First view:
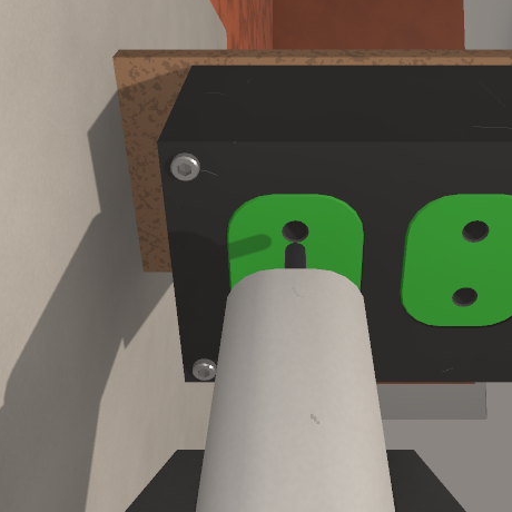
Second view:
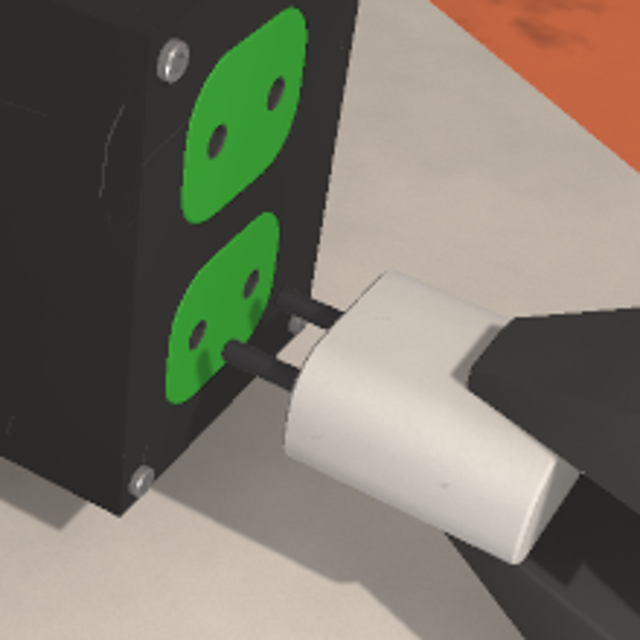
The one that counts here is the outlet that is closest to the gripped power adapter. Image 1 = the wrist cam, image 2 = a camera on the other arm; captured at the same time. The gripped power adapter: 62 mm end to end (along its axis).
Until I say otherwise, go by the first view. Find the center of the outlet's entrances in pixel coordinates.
(295, 265)
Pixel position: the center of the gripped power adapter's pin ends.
(295, 284)
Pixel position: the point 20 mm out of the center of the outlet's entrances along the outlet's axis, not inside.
(295, 332)
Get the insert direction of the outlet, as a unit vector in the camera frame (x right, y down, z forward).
[0.00, -0.43, 0.90]
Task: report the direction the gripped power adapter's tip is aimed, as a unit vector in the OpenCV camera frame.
[0.00, -0.43, 0.90]
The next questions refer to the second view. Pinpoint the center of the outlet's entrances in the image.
(224, 309)
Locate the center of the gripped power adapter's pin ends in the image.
(253, 322)
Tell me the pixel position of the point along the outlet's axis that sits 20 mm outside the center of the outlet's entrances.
(319, 352)
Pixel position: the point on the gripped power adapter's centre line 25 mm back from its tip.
(374, 376)
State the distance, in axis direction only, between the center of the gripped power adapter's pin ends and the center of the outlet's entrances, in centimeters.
0.6
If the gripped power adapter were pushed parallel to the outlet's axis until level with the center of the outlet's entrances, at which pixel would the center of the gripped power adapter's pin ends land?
(224, 309)
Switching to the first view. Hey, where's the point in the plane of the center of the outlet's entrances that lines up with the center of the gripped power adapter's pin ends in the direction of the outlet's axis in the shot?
(295, 265)
